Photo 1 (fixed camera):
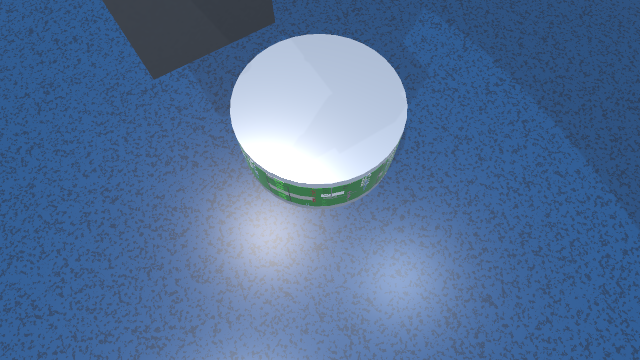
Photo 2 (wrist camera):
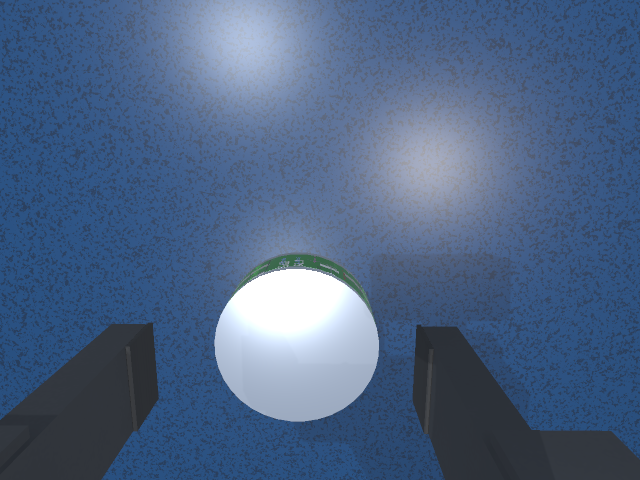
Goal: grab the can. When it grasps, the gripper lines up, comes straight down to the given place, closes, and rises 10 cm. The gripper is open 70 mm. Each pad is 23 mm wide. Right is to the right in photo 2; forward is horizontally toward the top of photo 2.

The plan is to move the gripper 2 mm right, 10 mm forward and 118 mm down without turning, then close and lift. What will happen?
The fingers miss it, and close on air.
